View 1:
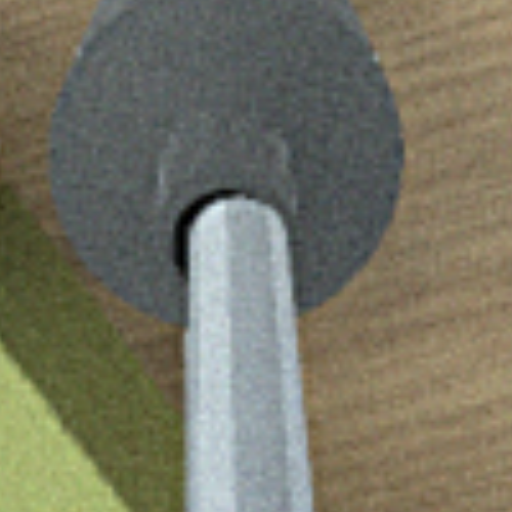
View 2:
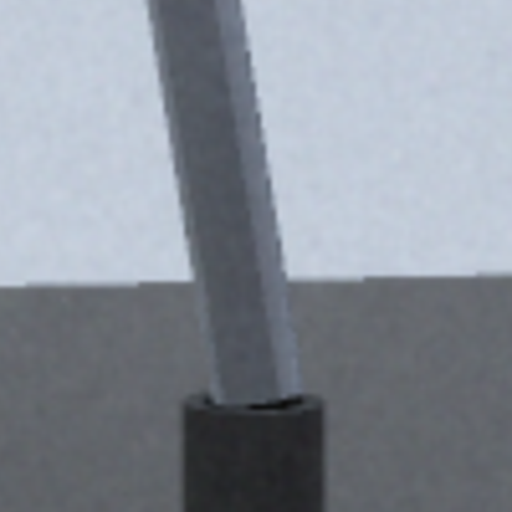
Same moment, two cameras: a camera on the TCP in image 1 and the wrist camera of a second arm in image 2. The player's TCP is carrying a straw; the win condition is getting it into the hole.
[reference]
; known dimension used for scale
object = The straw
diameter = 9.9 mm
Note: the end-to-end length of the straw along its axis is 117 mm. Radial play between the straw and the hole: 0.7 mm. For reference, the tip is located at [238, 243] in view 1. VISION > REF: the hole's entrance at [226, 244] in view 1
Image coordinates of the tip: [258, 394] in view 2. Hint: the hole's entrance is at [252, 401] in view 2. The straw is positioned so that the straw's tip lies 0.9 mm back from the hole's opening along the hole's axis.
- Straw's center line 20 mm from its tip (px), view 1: [242, 337]
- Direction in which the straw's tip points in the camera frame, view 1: [0.00, -0.56, 0.83]
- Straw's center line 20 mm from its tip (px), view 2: [228, 211]
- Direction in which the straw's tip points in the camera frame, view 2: [0.17, 0.98, 0.08]
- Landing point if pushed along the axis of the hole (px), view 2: [258, 402]
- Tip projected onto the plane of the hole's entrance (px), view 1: [238, 241]
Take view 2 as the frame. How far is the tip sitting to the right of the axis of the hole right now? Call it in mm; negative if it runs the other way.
1
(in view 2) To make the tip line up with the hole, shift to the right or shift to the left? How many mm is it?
1 mm left
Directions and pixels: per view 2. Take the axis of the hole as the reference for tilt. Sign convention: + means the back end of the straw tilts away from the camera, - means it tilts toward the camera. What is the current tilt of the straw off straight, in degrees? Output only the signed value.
-3
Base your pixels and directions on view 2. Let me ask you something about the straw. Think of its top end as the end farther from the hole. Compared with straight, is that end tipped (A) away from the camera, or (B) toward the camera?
B
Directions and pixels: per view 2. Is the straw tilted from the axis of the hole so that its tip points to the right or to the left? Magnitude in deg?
9 degrees right
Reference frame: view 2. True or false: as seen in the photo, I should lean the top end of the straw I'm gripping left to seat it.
False
